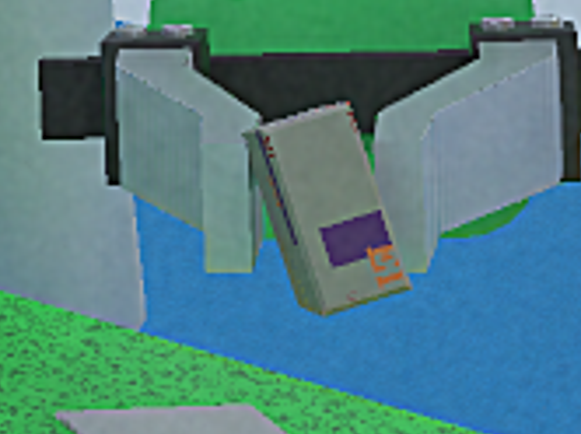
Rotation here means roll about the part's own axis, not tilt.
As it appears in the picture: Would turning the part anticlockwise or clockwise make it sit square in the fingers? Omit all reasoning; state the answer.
Clockwise

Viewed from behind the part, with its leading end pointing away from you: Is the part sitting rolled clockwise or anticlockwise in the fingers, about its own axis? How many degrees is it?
Clockwise, 17°

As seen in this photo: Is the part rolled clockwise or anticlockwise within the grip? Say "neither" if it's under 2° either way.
Anticlockwise

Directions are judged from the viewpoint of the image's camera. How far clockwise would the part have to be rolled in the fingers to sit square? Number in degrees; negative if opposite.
17
